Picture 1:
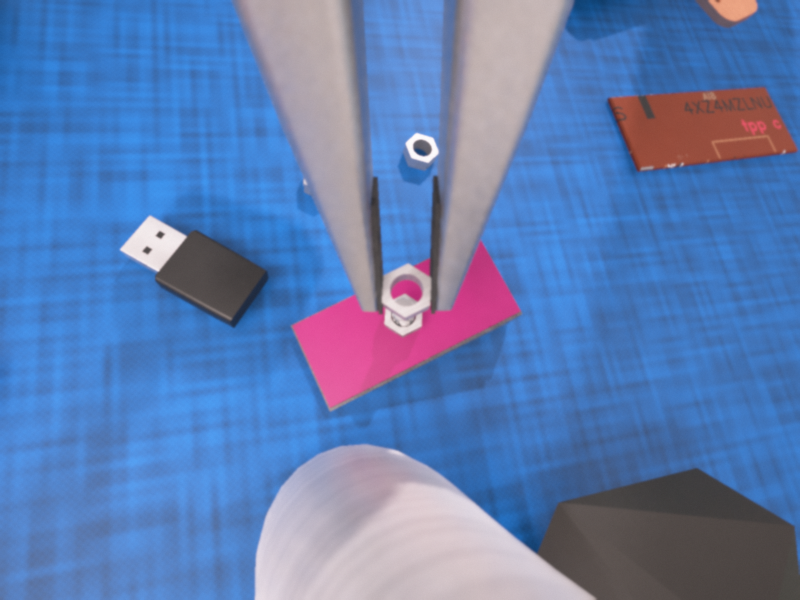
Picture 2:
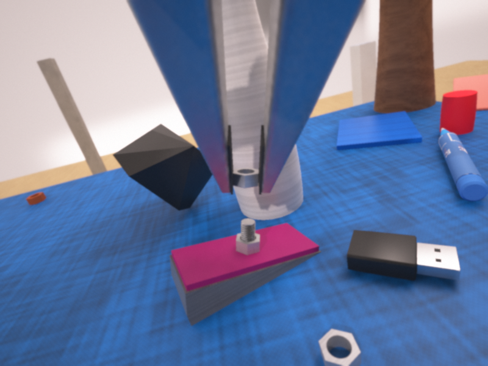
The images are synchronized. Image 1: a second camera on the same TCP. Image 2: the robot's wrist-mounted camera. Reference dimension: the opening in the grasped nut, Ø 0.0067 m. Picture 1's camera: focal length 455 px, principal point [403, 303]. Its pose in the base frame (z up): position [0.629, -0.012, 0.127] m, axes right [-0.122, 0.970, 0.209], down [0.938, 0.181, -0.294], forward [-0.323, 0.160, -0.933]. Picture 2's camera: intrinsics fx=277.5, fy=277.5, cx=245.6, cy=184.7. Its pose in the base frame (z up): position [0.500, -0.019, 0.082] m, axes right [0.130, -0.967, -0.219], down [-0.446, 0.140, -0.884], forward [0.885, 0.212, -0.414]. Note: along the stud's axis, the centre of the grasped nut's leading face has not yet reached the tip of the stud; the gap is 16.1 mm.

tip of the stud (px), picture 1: [403, 309]
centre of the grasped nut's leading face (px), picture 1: [406, 295]
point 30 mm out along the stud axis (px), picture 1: [401, 279]
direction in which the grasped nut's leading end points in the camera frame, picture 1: [0.01, 0.19, 0.98]
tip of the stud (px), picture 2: [248, 221]
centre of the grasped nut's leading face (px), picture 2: [246, 183]
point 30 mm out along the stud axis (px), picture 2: [248, 148]
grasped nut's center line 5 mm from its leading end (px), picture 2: [246, 171]
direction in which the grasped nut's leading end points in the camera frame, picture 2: [0.00, 0.95, 0.32]
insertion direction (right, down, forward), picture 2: [0.00, 0.95, 0.32]
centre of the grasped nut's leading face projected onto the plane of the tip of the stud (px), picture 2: [246, 221]
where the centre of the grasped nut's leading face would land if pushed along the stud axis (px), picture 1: [406, 309]
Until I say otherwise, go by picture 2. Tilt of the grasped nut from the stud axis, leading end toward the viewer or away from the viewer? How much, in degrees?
0 deg
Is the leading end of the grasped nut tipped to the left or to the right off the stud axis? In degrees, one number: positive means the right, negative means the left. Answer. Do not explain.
0
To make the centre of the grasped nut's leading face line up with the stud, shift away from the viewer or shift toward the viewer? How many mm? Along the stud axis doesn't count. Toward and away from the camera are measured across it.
0.0 mm
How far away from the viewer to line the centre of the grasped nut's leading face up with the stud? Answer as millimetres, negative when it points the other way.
0.0
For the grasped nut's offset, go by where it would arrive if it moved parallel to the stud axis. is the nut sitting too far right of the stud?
no
